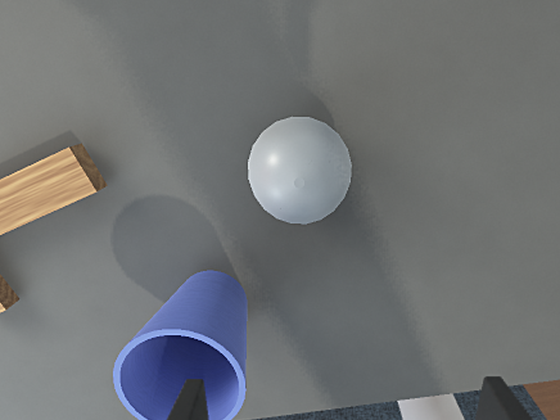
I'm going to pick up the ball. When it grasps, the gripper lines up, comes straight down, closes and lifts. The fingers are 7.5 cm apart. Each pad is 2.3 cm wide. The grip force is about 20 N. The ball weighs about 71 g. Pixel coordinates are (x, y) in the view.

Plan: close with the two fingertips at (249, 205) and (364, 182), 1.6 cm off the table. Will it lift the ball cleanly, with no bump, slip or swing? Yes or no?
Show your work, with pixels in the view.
Way in: clear.
The fingers overlap it by 4.4 cm from their tips.
Width at the pads: 5.9 cm
Once gripped, the pads press on it about 10° from head-on.
Weight: about 71 g
Center of mass: (299, 171), 1.8 cm horizontally from the middle of where it's gripped
The pads can hold that.
Answer: Yes
